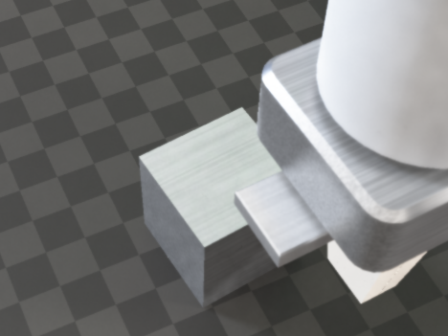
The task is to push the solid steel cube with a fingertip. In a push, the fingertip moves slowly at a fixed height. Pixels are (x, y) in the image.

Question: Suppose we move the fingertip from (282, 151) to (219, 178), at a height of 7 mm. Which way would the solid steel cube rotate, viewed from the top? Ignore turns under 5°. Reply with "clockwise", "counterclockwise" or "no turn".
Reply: counterclockwise
